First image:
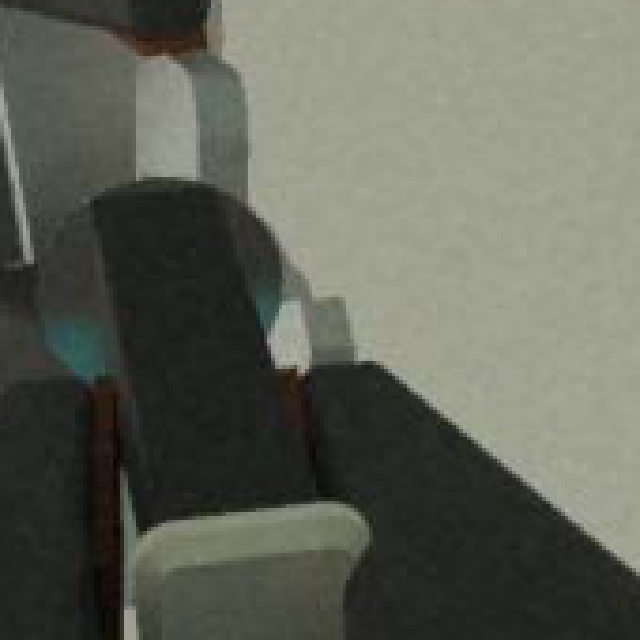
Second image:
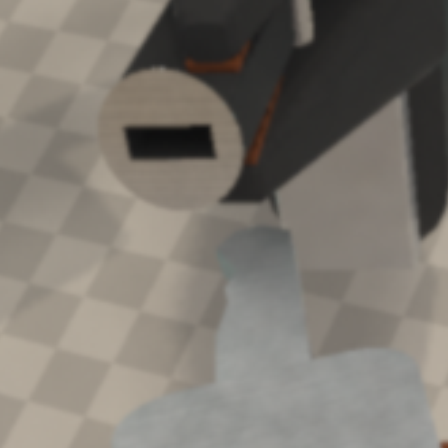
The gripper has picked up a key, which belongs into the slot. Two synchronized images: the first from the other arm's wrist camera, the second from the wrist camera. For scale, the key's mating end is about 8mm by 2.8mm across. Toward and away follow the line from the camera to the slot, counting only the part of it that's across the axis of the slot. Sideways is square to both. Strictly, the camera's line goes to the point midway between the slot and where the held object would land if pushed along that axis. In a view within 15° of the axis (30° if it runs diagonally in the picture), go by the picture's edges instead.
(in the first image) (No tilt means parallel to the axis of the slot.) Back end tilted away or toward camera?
away
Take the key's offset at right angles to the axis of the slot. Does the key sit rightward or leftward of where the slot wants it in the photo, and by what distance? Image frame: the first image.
Rightward, 8 mm
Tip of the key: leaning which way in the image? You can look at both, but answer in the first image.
Right
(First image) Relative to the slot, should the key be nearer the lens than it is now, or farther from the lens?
Nearer
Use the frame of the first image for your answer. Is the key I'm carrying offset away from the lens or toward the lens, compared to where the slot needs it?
It's offset away from the lens.
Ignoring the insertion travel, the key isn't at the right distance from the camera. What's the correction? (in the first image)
Bring it closer to the camera.
